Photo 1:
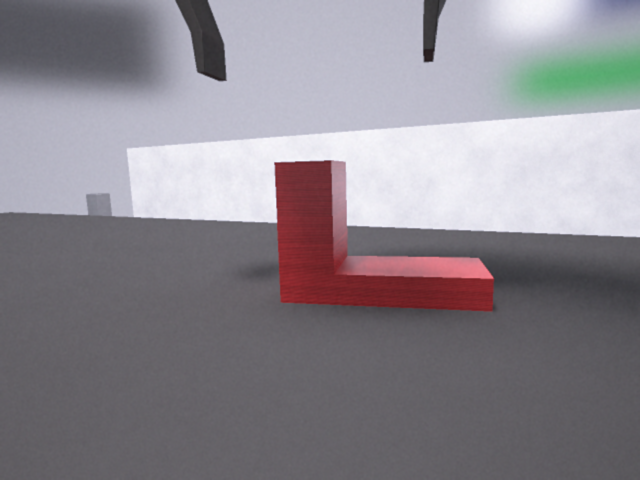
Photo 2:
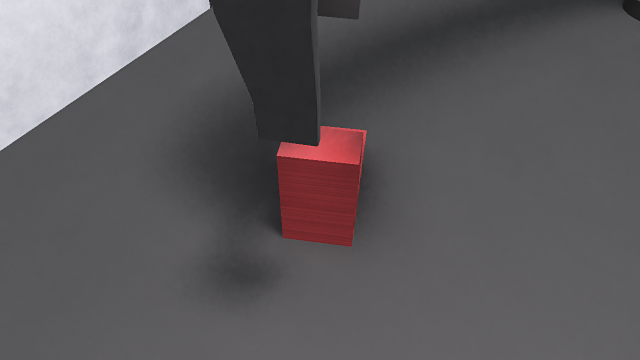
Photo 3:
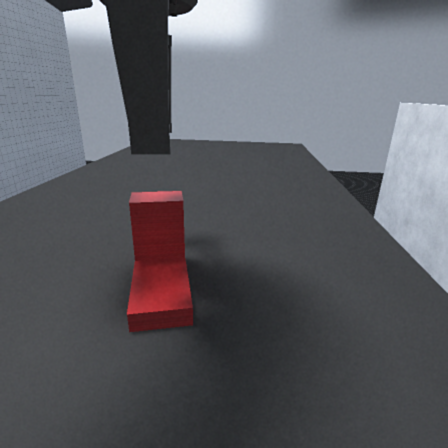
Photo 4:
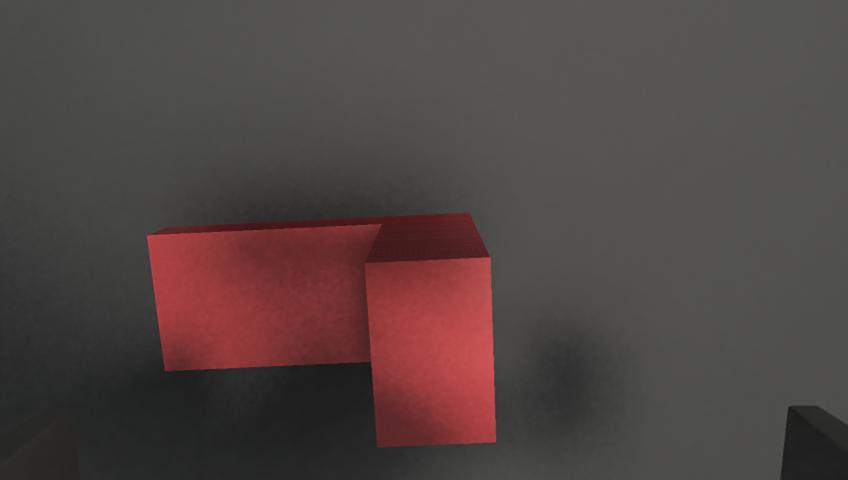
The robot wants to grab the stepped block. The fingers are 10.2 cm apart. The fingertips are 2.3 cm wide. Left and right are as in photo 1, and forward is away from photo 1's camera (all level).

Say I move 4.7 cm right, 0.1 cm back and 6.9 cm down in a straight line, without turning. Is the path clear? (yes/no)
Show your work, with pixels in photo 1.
Path of the gripper's tip: (313, 67) to (410, 209)
Height above the table: 11.0 cm to 4.0 cm
After 6.7 cm, a finger hits the stepped block at (299, 184).
Answer: no
